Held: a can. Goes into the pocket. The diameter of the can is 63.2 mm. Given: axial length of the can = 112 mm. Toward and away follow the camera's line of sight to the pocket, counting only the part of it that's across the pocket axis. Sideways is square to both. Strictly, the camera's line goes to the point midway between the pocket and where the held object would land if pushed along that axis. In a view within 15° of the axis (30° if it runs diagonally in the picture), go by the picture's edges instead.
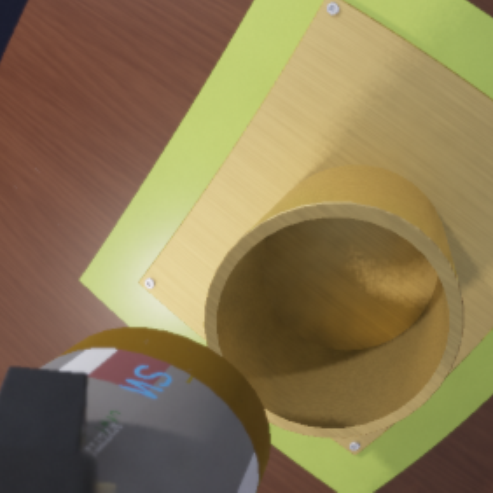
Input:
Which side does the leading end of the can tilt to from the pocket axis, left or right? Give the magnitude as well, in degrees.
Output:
left, 3°
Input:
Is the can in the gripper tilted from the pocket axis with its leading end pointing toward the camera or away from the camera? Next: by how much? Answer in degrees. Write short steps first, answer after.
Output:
If it were straight, the can would be seen about 45° from end-on
It's seen about 39° from end-on
Its back end leans 45 - 39 = 6° toward the camera, so its leading end points away from the camera
=> away, 6°
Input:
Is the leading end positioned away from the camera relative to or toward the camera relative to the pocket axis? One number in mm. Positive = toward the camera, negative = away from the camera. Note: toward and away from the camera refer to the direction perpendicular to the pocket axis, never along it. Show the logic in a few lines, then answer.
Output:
Leading end at (153, 428), pocket at (329, 332)
Gap along the axis ≈ 40.9 mm
Pushed straight in, it lands at (210, 361)
Its miss has a component of 79.4 px away from the camera
Scale that way ≈ 2.72 px/mm
Offset = 79.4 / 2.72 = 29.2 mm
=> -29.2
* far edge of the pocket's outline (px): (276, 415)
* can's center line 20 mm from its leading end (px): (121, 468)
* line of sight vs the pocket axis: 27°
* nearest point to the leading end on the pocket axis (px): (300, 408)
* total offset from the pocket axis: 40.9 mm
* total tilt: 6°
